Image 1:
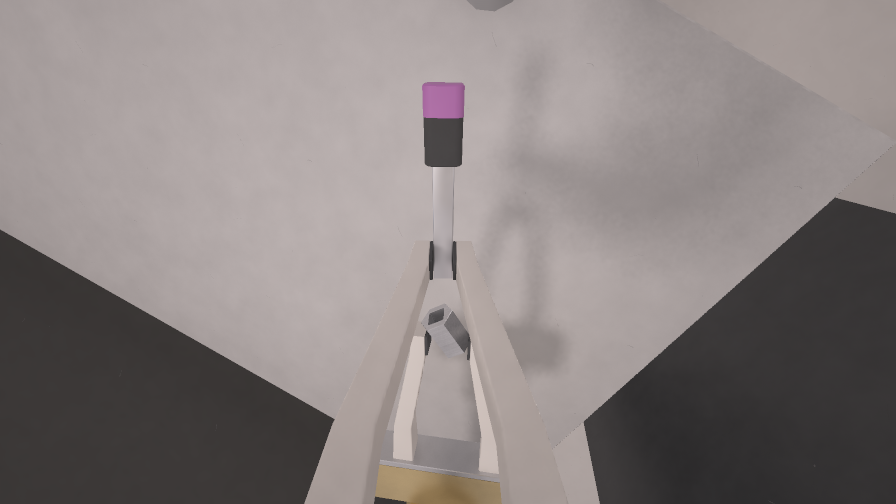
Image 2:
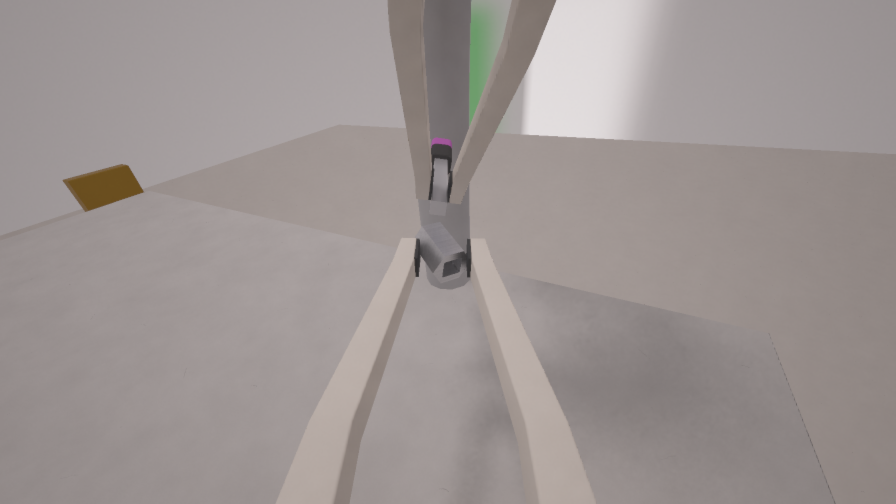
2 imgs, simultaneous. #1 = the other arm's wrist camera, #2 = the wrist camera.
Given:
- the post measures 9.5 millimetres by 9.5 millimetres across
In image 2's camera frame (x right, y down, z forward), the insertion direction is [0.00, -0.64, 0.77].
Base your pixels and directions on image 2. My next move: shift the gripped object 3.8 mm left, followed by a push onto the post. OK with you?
No. That move goes the wrong way. Tilt the gripped object's back end 29° left and 2° closer to the camera, pivoting on its leading end. Turn it 2° clockwise, as seen from its back end. Shift the gripped object 3.8 mm right. Then slide it straight on.
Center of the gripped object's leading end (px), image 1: (436, 316)
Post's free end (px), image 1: (443, 273)
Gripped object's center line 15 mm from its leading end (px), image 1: (448, 333)
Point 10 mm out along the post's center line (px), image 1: (443, 289)
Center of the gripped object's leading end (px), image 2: (429, 237)
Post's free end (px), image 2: (438, 208)
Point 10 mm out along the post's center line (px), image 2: (437, 218)
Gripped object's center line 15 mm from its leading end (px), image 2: (443, 255)
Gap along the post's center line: 28.8 mm
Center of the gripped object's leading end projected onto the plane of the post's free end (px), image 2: (431, 207)
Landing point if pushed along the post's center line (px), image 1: (435, 273)
